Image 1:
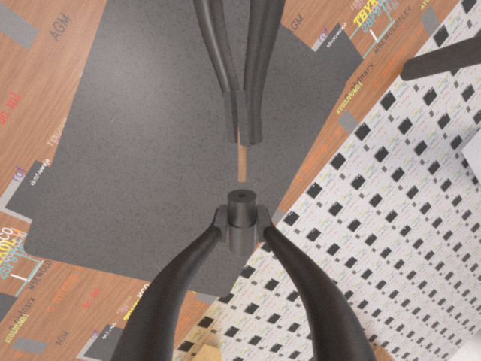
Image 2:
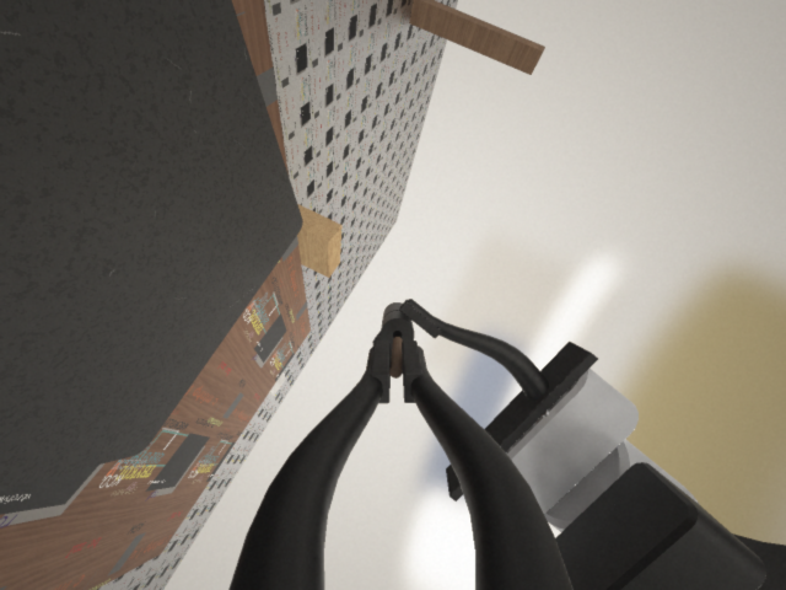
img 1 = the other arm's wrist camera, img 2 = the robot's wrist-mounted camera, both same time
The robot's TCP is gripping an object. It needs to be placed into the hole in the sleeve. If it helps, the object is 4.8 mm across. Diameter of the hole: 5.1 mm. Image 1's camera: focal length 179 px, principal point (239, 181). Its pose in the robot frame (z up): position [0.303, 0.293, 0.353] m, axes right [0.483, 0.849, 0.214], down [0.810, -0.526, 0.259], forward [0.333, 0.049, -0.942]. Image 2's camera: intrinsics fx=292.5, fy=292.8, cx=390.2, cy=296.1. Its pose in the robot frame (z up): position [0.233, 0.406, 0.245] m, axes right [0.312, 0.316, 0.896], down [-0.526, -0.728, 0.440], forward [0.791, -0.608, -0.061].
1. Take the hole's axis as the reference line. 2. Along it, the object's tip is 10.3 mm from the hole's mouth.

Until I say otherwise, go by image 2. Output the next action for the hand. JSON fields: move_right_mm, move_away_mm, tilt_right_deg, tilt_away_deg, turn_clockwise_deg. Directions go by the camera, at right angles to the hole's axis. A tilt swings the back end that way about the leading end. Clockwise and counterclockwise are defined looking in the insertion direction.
{"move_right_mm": 0.0, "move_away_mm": 0.1, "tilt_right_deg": 2, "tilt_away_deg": 2, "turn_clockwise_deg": 0}
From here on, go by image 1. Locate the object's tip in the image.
(242, 180)
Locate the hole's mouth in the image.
(242, 195)
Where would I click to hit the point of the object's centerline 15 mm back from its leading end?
(242, 156)
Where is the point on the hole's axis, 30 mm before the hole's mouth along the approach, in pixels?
(241, 149)
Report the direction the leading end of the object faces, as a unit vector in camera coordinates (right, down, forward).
[0.00, 0.93, 0.36]
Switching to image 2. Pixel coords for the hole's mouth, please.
(397, 334)
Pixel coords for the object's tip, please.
(397, 341)
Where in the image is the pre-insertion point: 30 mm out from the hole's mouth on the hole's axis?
(398, 356)
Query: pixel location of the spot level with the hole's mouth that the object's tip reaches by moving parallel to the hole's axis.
(397, 334)
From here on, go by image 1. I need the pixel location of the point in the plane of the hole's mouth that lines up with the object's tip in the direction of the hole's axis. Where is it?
(242, 195)
